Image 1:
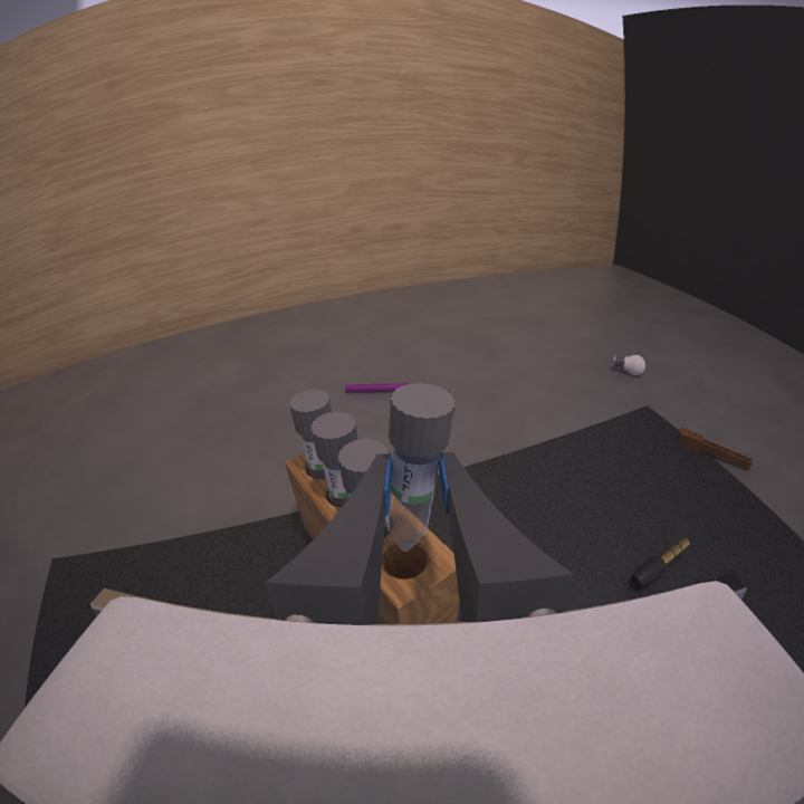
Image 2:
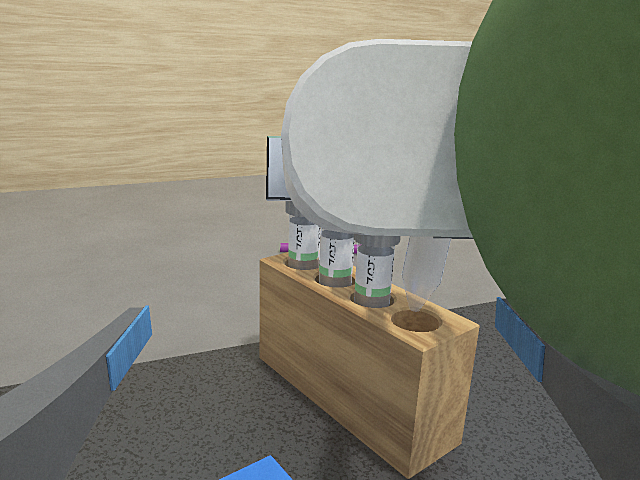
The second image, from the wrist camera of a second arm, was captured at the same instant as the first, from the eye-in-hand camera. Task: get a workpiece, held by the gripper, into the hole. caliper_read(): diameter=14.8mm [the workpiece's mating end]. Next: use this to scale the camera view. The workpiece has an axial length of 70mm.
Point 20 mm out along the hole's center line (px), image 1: [402, 527]
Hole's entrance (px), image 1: [404, 558]
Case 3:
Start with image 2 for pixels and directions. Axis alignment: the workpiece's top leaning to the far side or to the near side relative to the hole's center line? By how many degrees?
Far side, 2 deg
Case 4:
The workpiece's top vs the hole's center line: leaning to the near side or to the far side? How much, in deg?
Far side, 2 deg
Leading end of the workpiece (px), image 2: [414, 309]
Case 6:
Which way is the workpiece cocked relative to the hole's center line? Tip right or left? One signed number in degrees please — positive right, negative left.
-6
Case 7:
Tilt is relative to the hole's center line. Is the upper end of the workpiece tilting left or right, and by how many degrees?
Right, 6 degrees
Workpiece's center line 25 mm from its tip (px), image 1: [410, 506]
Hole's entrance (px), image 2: [415, 318]
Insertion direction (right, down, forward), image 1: [0.04, 0.83, 0.55]
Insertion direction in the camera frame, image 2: [-0.03, 0.94, 0.33]
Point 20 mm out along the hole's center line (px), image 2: [420, 270]
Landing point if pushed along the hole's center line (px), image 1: [404, 550]
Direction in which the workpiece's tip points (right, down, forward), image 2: [-0.13, 0.94, 0.32]
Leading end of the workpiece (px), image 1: [404, 547]
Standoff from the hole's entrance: 2.0 mm
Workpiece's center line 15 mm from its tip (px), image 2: [421, 274]
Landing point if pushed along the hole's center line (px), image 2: [413, 314]
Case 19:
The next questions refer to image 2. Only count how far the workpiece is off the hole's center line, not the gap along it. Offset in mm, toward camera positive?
-3.8 mm
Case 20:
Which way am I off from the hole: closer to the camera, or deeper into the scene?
Deeper into the scene.
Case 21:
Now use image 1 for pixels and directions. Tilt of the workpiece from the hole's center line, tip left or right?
Left
